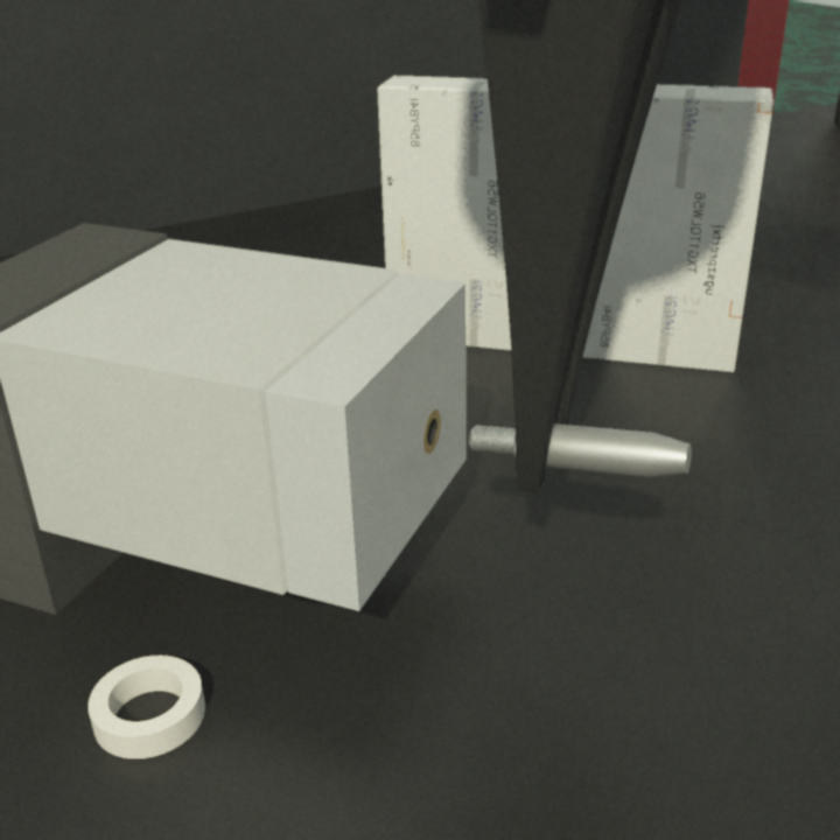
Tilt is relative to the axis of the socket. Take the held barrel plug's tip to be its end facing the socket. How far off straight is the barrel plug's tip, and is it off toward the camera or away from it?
4°, away from the camera
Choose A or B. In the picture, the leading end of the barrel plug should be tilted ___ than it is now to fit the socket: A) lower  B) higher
B
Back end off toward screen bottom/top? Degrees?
Toward screen top, 5°
